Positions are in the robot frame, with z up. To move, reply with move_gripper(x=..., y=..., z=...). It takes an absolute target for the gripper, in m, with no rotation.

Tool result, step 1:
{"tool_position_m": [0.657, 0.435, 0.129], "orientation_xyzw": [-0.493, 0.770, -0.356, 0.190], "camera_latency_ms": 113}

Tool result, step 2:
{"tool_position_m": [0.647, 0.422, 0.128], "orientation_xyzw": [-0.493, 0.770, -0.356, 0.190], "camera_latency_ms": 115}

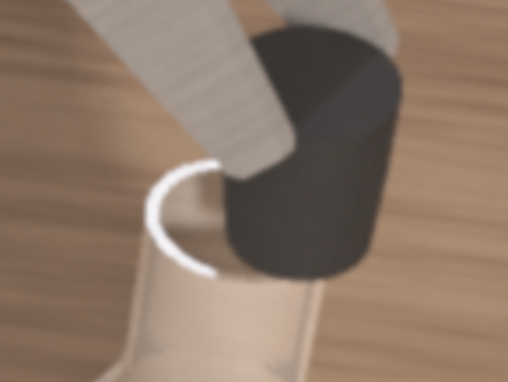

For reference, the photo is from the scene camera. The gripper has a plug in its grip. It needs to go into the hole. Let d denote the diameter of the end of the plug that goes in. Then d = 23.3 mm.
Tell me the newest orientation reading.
[-0.493, 0.770, -0.356, 0.190]

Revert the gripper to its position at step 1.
move_gripper(x=0.657, y=0.435, z=0.129)
